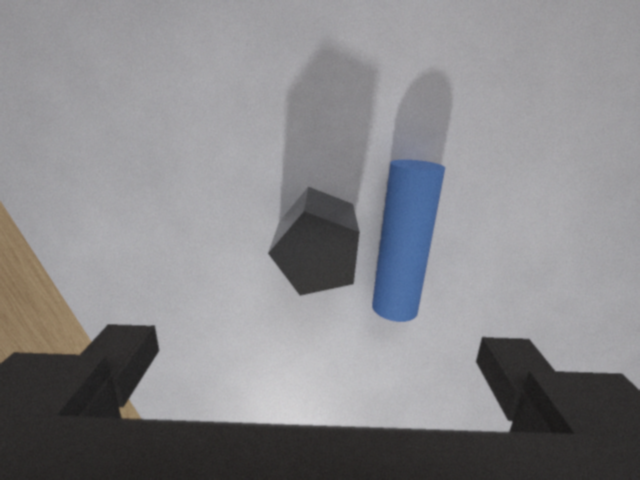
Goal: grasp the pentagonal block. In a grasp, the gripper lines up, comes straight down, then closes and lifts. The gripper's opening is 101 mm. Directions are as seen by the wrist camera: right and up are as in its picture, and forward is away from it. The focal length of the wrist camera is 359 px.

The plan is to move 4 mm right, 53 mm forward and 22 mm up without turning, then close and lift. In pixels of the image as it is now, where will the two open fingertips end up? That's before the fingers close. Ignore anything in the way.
(218, 259) and (436, 266)

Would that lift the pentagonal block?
No
